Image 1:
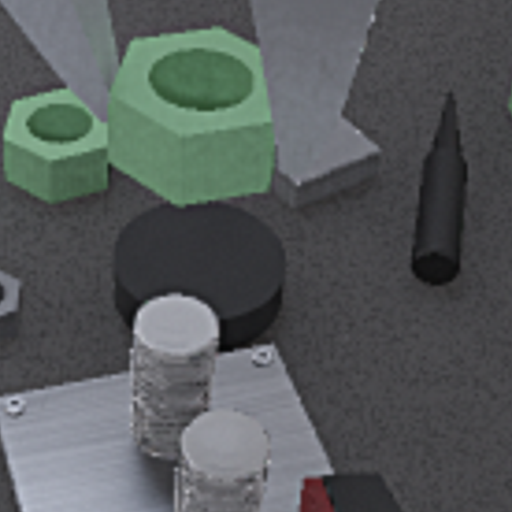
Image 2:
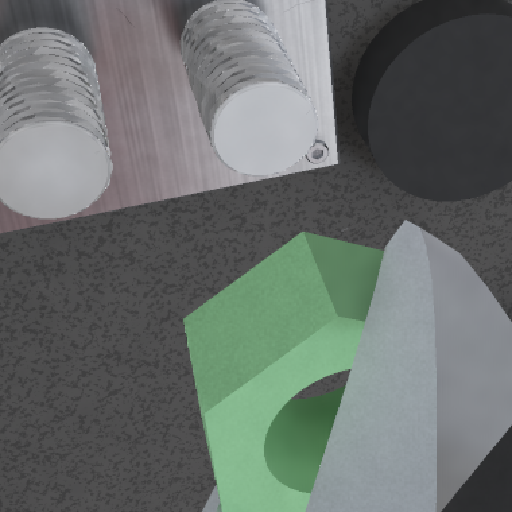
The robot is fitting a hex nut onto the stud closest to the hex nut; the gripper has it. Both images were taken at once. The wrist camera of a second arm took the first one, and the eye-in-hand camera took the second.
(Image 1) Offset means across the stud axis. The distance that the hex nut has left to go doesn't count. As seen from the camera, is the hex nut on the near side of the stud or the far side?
near
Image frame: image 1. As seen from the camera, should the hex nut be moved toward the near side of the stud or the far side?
far
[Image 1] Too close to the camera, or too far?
Too close.
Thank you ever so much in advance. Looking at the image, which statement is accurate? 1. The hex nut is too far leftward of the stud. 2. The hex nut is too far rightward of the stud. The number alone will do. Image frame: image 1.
2
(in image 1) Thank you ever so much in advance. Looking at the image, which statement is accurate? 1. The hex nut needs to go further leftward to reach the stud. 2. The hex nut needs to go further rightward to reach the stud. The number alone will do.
1
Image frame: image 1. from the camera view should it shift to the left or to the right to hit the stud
to the left
